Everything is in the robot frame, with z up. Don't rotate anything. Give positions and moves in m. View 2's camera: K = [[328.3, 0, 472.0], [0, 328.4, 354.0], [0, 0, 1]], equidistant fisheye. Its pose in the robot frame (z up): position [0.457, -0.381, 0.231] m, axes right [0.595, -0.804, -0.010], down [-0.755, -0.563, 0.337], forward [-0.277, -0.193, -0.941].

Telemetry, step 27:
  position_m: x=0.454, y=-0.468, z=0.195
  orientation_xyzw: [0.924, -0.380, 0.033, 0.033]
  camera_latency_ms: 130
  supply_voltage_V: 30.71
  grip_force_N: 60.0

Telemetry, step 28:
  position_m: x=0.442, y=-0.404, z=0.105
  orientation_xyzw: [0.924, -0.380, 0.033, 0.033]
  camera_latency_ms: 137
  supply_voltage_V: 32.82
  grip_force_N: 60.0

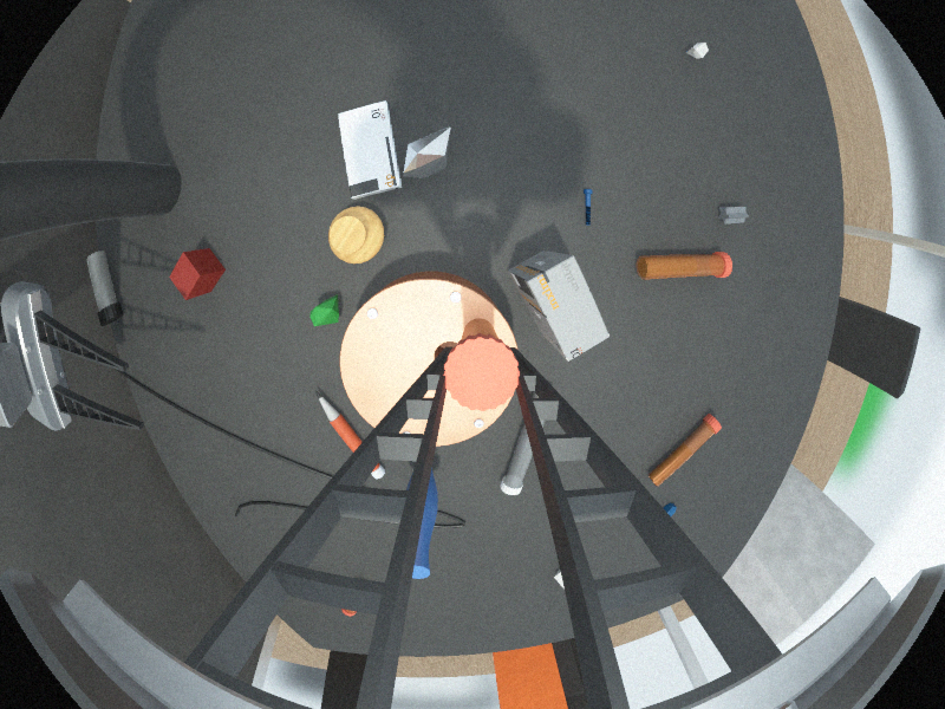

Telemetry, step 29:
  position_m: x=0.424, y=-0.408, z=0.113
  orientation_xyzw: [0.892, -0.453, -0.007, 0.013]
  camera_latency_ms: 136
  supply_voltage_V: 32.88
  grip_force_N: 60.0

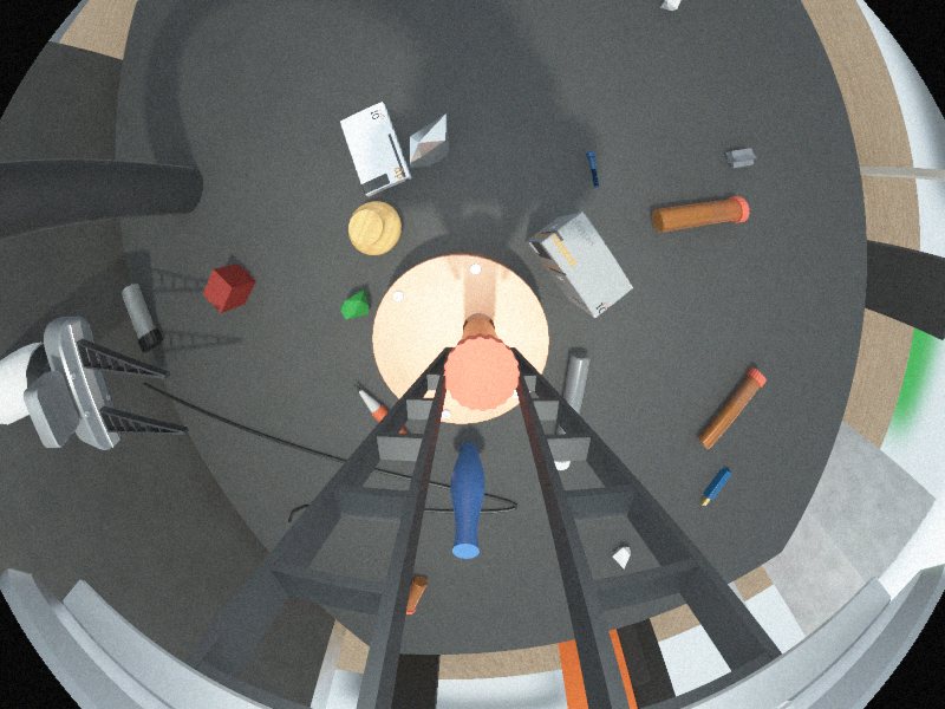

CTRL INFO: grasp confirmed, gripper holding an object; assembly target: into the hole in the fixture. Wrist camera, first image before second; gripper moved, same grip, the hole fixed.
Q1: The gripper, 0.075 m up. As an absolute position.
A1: x=0.424, y=-0.408, z=0.188
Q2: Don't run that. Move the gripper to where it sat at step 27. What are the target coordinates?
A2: x=0.454, y=-0.468, z=0.195
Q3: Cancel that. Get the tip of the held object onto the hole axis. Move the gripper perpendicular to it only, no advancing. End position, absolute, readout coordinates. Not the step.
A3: x=0.424, y=-0.408, z=0.113
